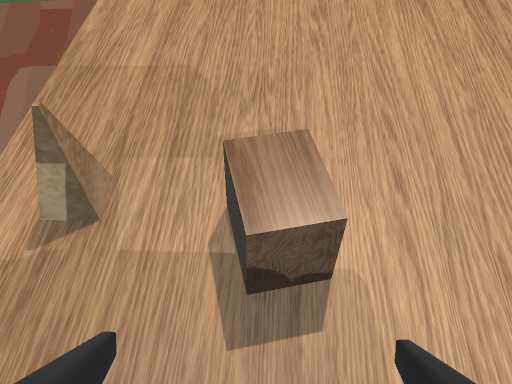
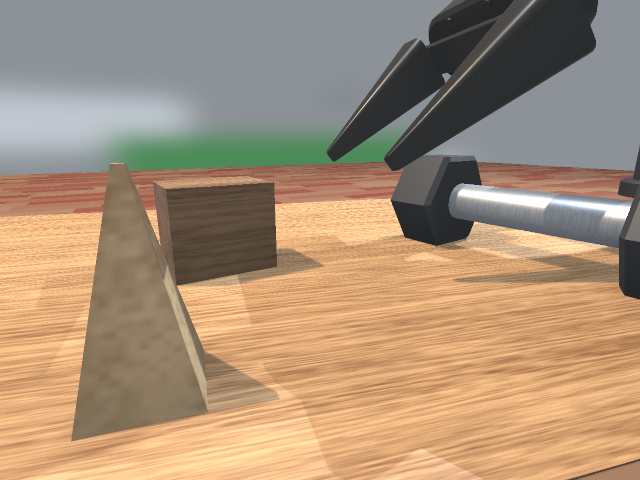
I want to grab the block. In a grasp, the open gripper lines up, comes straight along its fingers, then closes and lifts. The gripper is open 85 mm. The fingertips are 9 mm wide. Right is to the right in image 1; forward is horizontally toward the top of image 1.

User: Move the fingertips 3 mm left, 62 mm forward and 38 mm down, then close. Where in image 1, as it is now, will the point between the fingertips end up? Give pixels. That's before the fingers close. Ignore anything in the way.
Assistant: (249, 247)

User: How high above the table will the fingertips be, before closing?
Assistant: 22 mm

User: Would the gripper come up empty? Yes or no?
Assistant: No
